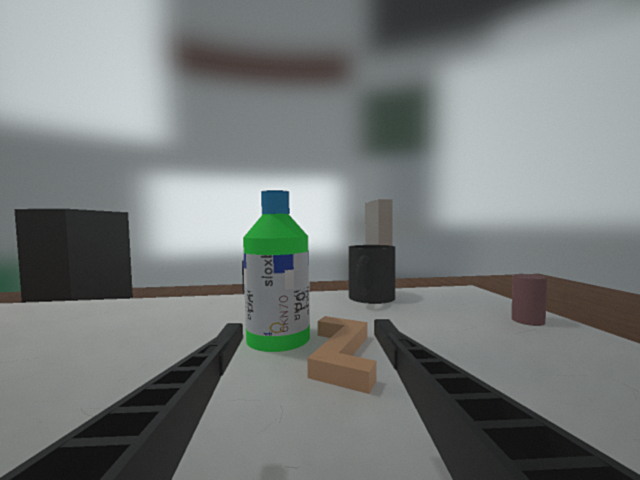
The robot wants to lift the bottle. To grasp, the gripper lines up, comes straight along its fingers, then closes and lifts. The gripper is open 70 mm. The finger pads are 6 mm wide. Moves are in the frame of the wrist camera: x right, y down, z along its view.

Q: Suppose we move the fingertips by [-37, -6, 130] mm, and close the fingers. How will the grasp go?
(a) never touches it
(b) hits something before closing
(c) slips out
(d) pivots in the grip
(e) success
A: e

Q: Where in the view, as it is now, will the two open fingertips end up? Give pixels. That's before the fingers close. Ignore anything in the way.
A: [240, 283] and [311, 282]

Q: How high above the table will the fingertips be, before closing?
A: 59 mm

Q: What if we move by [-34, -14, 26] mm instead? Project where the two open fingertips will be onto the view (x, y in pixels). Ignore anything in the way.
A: [200, 295] and [312, 292]

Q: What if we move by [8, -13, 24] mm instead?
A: [267, 298] and [379, 295]

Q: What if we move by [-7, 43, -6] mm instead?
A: [225, 419] and [361, 413]

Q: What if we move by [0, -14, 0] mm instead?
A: [243, 304] and [373, 301]

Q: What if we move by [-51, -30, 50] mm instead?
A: [189, 266] and [289, 264]

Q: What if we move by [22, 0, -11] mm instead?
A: [281, 338] and [421, 333]

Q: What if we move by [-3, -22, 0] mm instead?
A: [237, 290] and [368, 287]

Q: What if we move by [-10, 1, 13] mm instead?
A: [231, 325] and [351, 322]
